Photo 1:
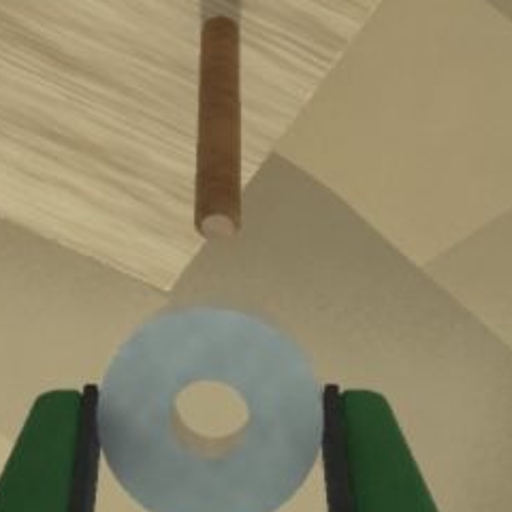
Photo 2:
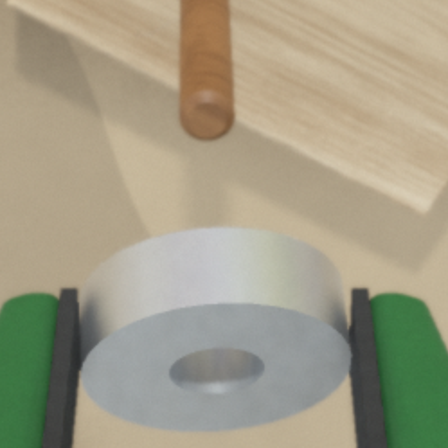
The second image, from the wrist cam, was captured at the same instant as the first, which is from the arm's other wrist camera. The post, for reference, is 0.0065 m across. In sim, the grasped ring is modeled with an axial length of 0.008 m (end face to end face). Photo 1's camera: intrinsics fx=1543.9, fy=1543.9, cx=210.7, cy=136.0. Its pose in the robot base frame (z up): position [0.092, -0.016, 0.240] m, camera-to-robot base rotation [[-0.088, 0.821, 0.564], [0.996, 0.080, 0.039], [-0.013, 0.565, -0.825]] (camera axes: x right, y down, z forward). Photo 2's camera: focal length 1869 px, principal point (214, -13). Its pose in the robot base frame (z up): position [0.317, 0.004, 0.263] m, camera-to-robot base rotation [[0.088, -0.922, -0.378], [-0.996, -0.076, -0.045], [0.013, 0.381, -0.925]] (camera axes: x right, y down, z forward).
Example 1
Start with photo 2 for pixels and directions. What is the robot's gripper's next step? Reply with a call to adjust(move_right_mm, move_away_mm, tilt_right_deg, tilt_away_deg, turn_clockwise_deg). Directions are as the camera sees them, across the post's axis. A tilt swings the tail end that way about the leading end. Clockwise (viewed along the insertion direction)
adjust(0.0, -1.5, -3, -29, 0)
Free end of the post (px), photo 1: (217, 227)
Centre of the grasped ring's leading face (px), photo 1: (214, 400)
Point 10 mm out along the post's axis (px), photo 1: (216, 273)
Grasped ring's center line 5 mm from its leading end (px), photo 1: (211, 411)
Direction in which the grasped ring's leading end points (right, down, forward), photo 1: [0.07, -0.10, 0.99]
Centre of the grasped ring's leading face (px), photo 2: (211, 295)
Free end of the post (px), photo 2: (207, 120)
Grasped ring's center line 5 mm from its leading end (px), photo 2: (214, 341)
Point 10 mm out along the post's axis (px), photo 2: (207, 160)
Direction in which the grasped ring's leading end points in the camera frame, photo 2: [-0.07, -0.77, 0.63]
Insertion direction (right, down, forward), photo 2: [-0.01, -0.38, 0.92]
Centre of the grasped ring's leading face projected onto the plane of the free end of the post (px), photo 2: (207, 131)
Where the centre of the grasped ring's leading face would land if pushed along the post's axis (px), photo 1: (217, 218)
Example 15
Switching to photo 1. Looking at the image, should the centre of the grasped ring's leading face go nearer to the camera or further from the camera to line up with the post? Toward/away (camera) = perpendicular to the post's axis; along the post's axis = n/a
Further
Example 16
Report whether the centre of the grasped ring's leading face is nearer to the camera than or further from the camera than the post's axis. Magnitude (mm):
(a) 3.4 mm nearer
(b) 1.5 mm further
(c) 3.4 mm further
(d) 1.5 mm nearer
d
